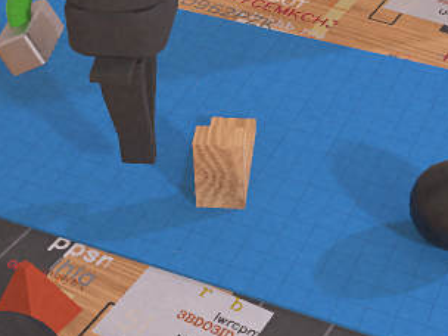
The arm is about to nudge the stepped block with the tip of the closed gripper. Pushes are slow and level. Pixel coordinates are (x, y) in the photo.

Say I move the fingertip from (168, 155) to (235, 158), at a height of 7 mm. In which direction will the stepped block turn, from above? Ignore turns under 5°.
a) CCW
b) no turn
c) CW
c
